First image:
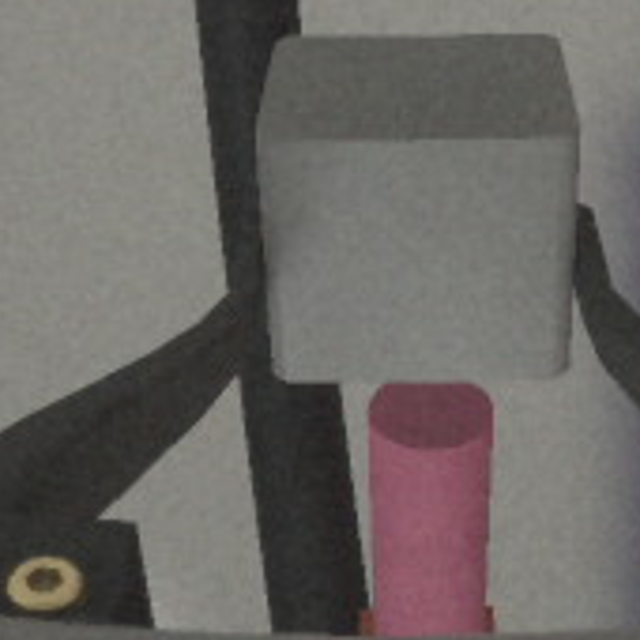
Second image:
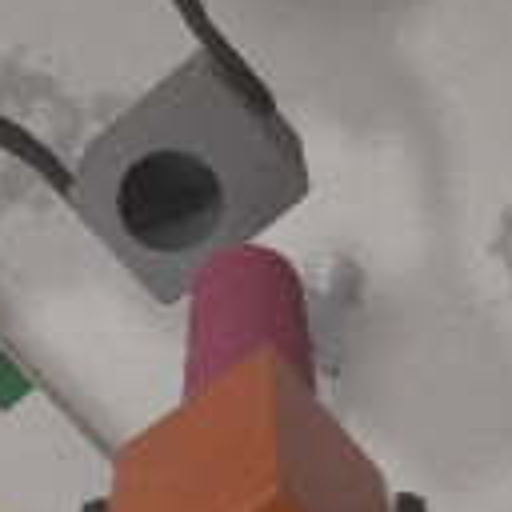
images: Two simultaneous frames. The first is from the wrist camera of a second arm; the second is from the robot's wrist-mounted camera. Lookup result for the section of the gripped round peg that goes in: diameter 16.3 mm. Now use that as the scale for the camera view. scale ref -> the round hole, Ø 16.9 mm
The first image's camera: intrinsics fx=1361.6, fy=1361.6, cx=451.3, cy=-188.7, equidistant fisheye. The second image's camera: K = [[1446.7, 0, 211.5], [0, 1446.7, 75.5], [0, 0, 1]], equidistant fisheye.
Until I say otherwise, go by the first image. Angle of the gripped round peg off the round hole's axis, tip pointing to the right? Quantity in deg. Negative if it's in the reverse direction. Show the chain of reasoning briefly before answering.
Tip at (430, 409)
30 mm back along its center line: (429, 565)
If it were straight, that would be at (432, 566)
The difference has a component of 3.0 px to the left
At about 7.08 px/mm, that's 3.0 / 7.08 = 0.4 mm
Its back end leans asin(0.4 / 30) = 1° that way, so its tip points to the right
Final answer: 1

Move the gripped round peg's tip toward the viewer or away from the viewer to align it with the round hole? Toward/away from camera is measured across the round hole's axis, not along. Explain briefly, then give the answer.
The first image: tip at (430, 409), round hole at (392, 321)
The second image: tip at (247, 297), round hole at (170, 201)
Let g be the gap along the axis, d the offset away from the first image's camera, and s the offset to the right in the first image
s ≈ 4.3 mm
In the first image it looks 12.0 mm out along the axis: 0.82 g - 0.58 d + 0.01 s = 12.0
In the second image it looks 12.1 mm out along the axis: 0.28 g + 0.64 d - 0.72 s = 12.1
Solving: g = 24.0 mm, d = 13.3 mm
Final answer: toward

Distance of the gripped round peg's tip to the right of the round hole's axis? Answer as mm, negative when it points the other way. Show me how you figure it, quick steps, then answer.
Tip at (430, 409), round hole at (392, 321)
Gap along the axis ≈ 24.0 mm
Pushed straight in, it lands at (429, 258)
Its miss has a component of 37.1 px to the right
Scale that way ≈ 8.56 px/mm
Offset = 37.1 / 8.56 = 4.3 mm
Final answer: 4.3
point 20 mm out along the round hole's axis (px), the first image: (396, 452)
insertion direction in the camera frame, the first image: [0.00, -0.97, -0.24]
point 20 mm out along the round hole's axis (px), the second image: (164, 240)
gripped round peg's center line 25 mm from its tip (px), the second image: (248, 367)
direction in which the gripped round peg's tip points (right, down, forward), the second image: [0.01, -0.21, 0.98]
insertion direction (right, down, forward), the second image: [0.01, -0.19, 0.98]
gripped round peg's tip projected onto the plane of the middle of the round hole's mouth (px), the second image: (245, 246)

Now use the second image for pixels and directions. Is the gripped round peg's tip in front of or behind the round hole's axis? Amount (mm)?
6.8 mm behind

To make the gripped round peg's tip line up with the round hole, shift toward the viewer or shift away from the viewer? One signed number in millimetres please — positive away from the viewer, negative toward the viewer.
-6.8
